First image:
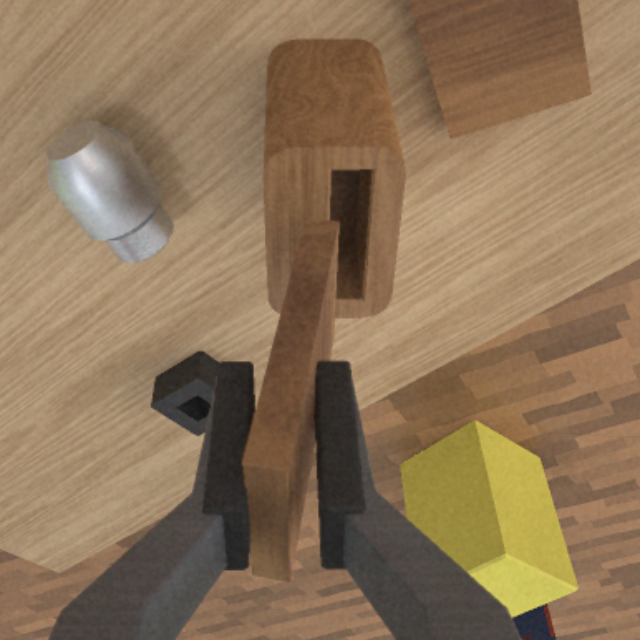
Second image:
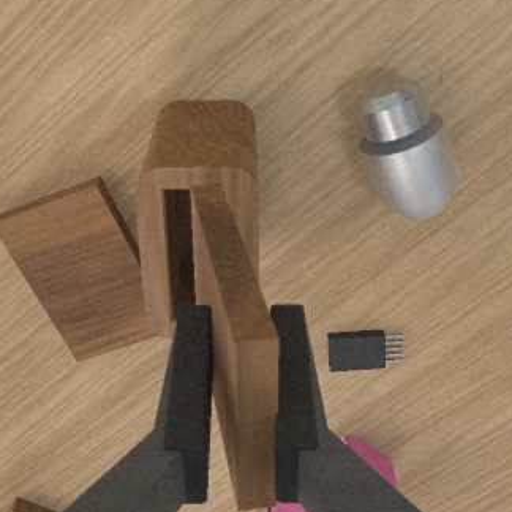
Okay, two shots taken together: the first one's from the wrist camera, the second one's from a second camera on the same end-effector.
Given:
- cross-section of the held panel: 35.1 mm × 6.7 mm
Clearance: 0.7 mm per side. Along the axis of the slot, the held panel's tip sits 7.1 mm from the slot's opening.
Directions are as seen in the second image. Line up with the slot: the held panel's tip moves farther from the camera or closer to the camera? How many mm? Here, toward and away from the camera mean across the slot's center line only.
Farther, 6.3 mm
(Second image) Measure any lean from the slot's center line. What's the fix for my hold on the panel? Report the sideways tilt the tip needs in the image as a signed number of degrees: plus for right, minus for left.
10°
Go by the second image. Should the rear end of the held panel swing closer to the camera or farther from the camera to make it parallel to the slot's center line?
Farther
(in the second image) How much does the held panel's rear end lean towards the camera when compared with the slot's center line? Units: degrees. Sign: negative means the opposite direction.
+2
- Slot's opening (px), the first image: (348, 240)
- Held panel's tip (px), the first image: (320, 282)
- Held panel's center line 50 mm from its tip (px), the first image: (275, 495)
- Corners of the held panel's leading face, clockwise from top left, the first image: (305, 217), (339, 220), (334, 339), (304, 335)
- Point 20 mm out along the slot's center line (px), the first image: (354, 308)
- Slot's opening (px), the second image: (185, 258)
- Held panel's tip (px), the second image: (208, 253)
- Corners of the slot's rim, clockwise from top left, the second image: (163, 190), (199, 190), (204, 320), (172, 321)
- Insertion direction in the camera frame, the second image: [0.00, -0.44, 0.90]
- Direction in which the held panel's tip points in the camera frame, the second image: [-0.18, -0.42, 0.89]
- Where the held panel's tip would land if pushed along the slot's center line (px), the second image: (209, 238)
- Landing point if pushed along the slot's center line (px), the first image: (319, 260)
